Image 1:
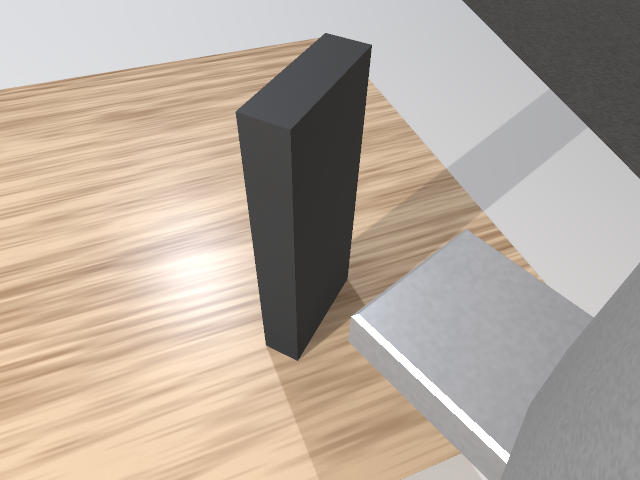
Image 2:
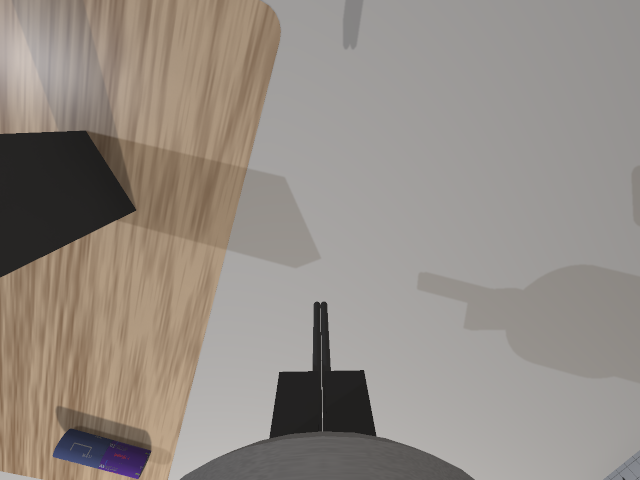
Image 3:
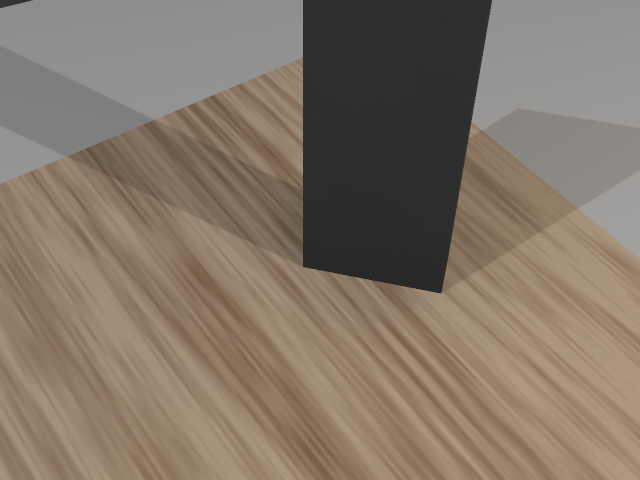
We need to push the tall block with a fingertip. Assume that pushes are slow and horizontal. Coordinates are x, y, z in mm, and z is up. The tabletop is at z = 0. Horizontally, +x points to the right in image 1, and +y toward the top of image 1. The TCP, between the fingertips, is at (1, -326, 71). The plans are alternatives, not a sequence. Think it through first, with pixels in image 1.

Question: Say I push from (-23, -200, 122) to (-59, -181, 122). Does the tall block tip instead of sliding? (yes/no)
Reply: Center of mass: (309, 222)
Path: (394, 115) to (272, 78)
The push is 122 mm up, and the edge of the base is 9 mm past the center of mass.
Tipping takes table friction over about 0.1, and most tables have more.
Answer: yes

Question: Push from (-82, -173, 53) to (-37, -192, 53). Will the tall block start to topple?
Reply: Center of mass: (309, 222)
Path: (228, 213) to (333, 247)
The push is 53 mm up, and the edge of the base is 9 mm past the center of mass.
Tipping takes table friction over about 0.2, and most tables have more.
Answer: Yes
